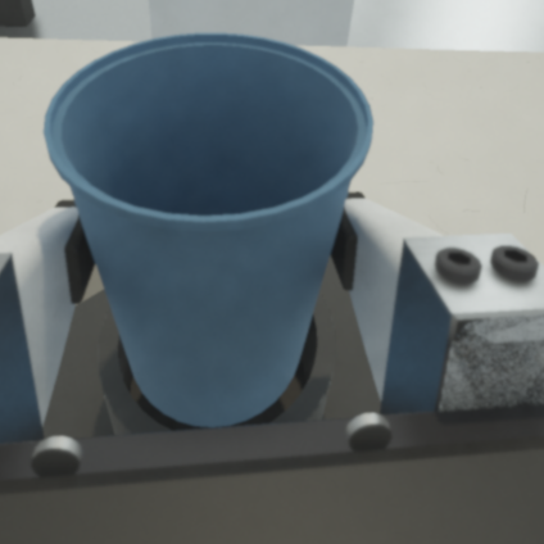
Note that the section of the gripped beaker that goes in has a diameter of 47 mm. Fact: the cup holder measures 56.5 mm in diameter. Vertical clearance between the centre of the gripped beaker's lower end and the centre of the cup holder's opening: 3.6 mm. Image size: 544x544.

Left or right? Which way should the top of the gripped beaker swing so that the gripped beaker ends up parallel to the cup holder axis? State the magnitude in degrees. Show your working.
Leading end at [216, 334]
50 mm back along its center line: [214, 205]
If it were straight, that would be at [214, 205]
The difference has a component of 0.0 px right
At about 4.6 px/mm, that's 0.0 / 4.6 = 0.0 mm
Its top leans asin(0.0 / 50) = 0° that way
Final answer: 0°

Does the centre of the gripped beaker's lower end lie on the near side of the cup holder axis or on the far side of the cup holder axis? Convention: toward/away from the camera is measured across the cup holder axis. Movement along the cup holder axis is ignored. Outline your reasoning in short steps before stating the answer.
Leading end at [216, 334], cup holder at [219, 329]
Gap along the axis ≈ 3.6 mm
Pushed straight in, it lands at [216, 341]
Its miss has a component of 11.8 px to the near side
Scale that way ≈ 3.31 px/mm
Offset = 11.8 / 3.31 = 3.6 mm
Final answer: Near side

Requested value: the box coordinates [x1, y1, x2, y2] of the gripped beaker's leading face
[130, 264, 300, 426]

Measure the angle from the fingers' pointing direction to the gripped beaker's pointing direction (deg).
74°

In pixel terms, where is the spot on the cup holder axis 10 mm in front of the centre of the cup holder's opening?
[219, 309]

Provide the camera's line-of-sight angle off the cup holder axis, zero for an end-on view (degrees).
31°
